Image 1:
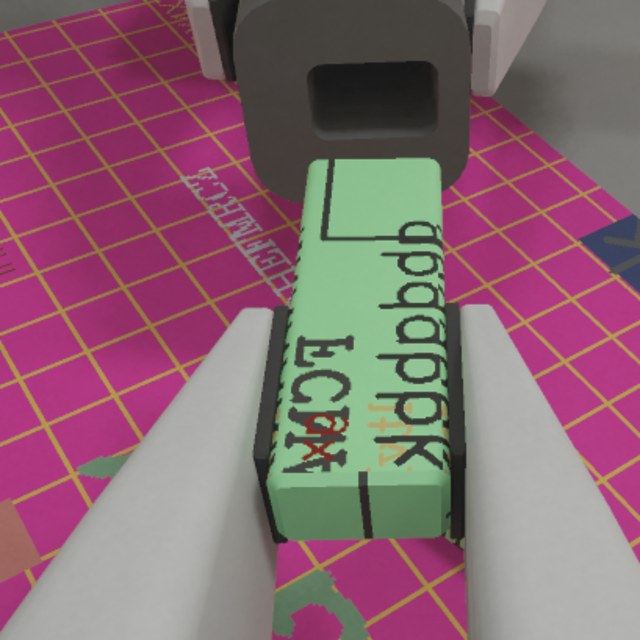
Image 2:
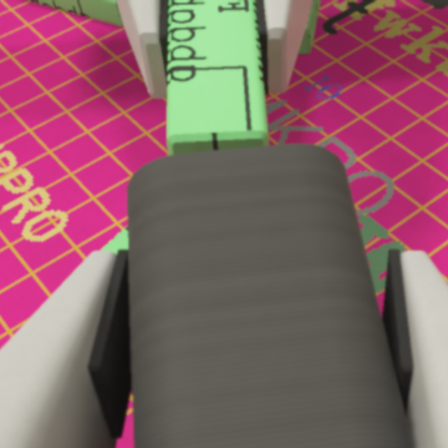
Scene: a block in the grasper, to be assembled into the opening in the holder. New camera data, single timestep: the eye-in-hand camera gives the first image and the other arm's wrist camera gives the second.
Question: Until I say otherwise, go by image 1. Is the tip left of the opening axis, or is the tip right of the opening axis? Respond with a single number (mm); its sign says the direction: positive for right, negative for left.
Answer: 0

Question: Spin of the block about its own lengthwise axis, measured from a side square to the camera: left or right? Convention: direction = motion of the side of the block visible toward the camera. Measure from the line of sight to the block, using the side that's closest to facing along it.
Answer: Left

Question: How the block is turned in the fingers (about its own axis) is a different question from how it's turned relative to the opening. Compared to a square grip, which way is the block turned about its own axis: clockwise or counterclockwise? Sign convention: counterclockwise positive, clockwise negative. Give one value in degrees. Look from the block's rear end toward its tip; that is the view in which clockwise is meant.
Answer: 0.0

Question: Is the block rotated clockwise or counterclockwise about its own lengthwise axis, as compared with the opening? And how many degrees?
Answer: 0.0°

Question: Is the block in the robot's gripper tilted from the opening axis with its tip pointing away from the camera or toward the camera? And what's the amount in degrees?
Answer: 1.1° toward

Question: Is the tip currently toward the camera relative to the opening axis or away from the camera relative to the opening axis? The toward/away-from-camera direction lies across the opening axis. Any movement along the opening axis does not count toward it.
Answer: Away

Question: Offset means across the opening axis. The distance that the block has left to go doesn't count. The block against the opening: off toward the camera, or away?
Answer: away

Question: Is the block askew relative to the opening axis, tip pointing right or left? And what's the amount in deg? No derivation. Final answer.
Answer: 3.3° right

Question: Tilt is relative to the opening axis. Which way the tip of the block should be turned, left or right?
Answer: It should be turned to the left.
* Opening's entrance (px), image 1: [374, 101]
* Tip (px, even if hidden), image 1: [376, 189]
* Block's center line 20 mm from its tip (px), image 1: [371, 297]
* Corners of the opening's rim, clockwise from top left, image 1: [304, 65], [438, 60], [439, 135], [313, 140]
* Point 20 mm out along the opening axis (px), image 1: [379, 187]
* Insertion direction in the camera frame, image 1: [-0.09, -0.71, 0.70]
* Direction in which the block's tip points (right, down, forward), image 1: [-0.03, -0.73, 0.69]
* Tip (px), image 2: [219, 159]
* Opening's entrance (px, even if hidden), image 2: [224, 221]
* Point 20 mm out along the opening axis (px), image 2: [213, 123]
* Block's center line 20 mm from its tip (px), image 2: [216, 76]
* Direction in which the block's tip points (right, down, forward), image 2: [0.10, 0.82, -0.56]
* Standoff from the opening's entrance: 15 mm
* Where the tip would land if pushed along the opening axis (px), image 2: [228, 235]
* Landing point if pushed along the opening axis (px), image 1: [373, 123]

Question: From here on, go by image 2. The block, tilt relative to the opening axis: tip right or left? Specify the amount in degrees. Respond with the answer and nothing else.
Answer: 3.3° left

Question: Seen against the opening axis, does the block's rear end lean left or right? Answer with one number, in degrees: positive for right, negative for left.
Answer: 3.3
